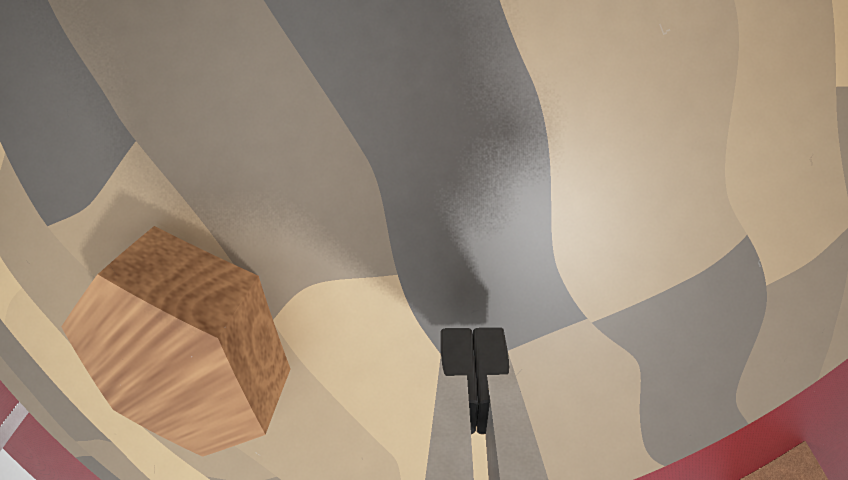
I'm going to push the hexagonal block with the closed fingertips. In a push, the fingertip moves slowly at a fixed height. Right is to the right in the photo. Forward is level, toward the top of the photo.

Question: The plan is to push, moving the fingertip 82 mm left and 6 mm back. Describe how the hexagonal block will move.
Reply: It slides along with almost no turn.

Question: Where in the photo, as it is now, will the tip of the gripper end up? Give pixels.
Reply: (219, 345)

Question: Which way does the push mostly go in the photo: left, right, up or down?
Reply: left

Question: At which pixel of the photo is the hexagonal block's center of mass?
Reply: (173, 351)
